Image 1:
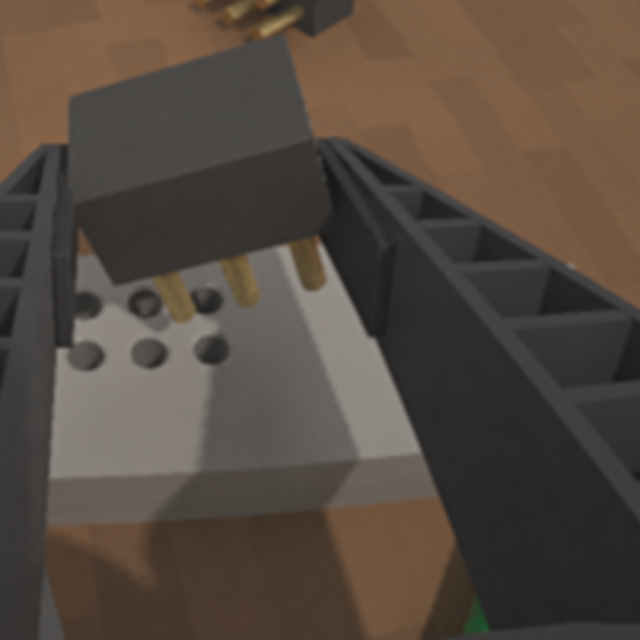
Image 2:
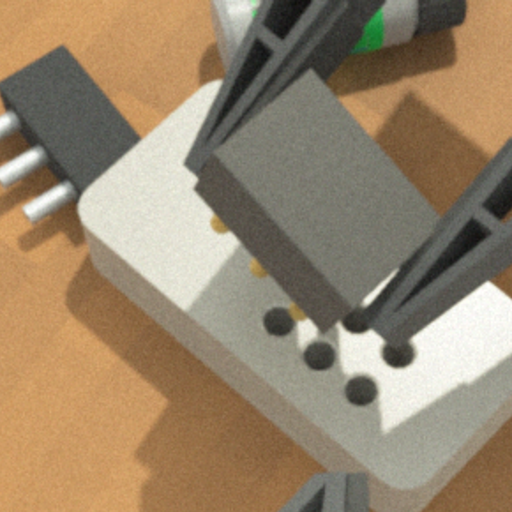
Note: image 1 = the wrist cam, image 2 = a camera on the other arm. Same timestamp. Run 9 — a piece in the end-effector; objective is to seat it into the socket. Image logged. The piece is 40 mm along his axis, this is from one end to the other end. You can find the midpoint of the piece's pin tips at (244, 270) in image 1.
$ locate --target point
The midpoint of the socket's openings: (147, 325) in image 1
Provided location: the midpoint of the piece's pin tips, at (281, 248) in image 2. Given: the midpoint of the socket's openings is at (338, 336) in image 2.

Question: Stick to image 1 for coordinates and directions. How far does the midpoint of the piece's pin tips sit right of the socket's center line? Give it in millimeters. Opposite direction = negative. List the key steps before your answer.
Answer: Lower end at (244, 270), socket at (147, 325)
Gap along the axis ≈ 15.9 mm
Pushed straight in, it lands at (236, 323)
Its miss has a component of 88.4 px right
Scale that way ≈ 5.16 px/mm
Offset = 88.4 / 5.16 = 17.1 mm
So: 17.1
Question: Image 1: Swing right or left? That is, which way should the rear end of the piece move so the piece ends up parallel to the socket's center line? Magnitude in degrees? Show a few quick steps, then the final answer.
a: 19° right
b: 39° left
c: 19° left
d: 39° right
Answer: Lower end at (244, 270)
30 mm back along its center line: (198, 158)
If it were straight, that would be at (261, 149)
The difference has a component of 61.9 px left
At about 6.29 px/mm, that's 61.9 / 6.29 = 9.8 mm
Its rear end leans asin(9.8 / 30) = 19° that way, so its lower end points right
So: a
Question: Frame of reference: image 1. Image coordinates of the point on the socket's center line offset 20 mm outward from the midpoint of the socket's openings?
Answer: (149, 258)
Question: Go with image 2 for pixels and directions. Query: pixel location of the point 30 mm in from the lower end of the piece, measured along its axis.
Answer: (318, 205)
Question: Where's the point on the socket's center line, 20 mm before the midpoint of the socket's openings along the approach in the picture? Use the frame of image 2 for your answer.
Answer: (341, 291)
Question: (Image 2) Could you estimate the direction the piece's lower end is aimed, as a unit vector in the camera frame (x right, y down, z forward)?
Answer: [-0.25, 0.08, 0.97]
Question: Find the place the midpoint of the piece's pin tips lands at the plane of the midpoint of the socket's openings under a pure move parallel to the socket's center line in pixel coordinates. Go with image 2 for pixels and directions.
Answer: (281, 285)
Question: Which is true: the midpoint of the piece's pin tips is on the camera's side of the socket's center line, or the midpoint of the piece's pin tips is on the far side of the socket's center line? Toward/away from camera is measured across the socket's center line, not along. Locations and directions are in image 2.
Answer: Far side
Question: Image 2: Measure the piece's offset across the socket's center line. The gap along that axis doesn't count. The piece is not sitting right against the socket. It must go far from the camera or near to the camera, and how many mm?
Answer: Near to the camera, by 11.8 mm.
